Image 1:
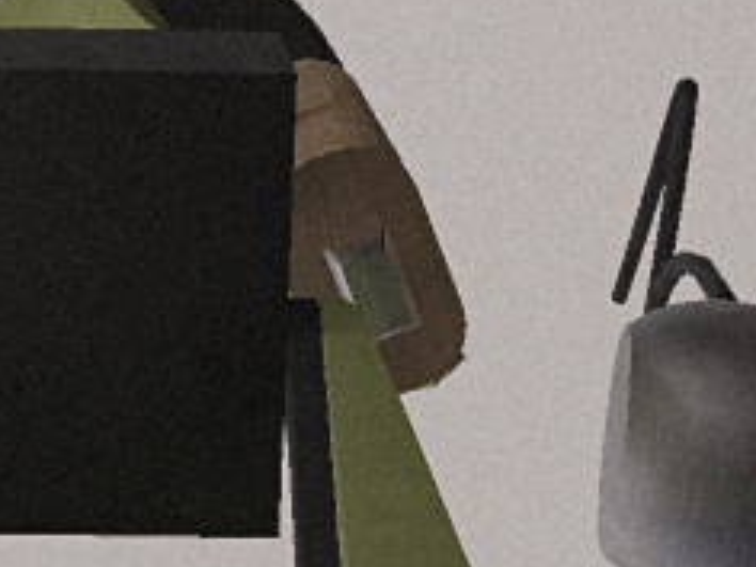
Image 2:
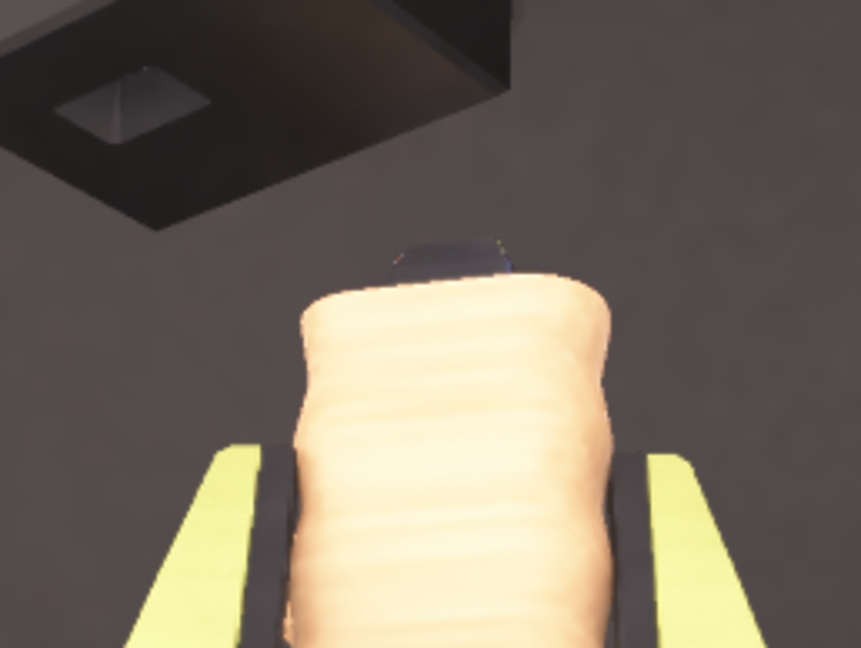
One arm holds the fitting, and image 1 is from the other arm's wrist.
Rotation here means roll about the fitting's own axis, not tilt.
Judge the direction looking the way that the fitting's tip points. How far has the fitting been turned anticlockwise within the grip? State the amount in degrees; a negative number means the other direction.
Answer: 15
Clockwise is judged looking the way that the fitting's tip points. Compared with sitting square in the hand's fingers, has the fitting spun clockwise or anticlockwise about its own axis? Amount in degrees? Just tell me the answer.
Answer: Anticlockwise, 15°
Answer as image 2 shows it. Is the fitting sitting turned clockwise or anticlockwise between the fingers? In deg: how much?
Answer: Anticlockwise, 15°
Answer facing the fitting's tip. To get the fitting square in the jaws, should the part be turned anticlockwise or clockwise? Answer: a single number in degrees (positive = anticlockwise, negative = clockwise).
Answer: 15
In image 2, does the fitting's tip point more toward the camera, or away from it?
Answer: Away
